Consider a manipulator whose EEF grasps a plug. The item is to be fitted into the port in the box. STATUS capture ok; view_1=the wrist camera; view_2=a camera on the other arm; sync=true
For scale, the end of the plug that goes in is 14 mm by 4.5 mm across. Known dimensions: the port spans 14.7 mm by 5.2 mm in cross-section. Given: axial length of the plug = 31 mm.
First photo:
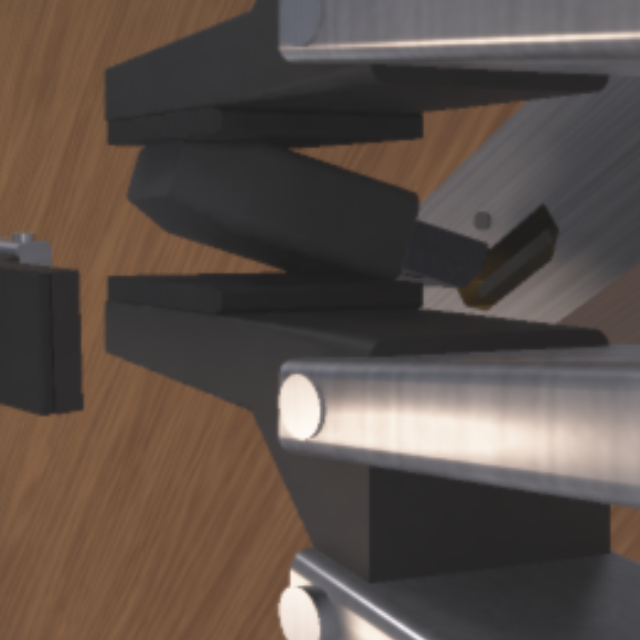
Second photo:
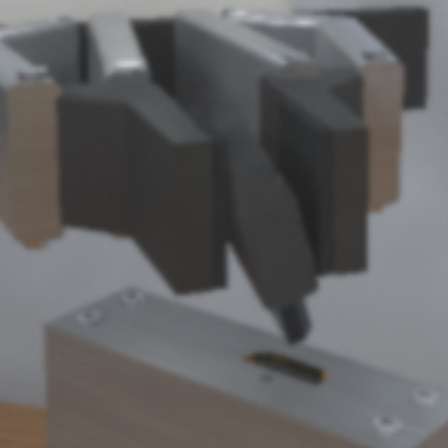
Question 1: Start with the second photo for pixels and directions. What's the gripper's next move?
Swing the plug's back end 13° right and 16° farther from the camera, pivoting on its leading end. Roll it 35° counterclockwise, as seen from its back end. Then push it straight in.
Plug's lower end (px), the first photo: [441, 265]
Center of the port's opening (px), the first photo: [507, 264]
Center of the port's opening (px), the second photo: [288, 366]
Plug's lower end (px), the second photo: [288, 315]
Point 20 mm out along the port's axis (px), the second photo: [289, 243]
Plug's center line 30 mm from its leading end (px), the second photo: [240, 153]
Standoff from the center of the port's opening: 8 mm
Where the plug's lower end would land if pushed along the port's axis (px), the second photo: [288, 366]
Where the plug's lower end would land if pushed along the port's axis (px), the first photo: [507, 264]
